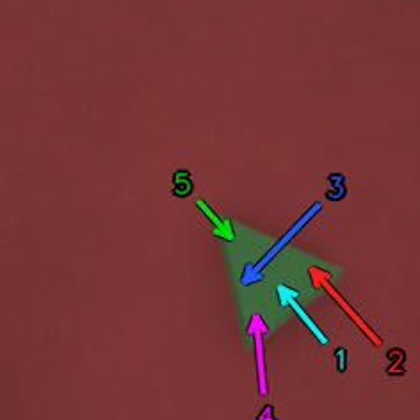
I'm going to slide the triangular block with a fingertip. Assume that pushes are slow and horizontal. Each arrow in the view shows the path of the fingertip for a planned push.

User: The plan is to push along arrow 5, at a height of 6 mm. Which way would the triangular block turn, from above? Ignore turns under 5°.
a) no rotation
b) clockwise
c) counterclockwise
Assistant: a
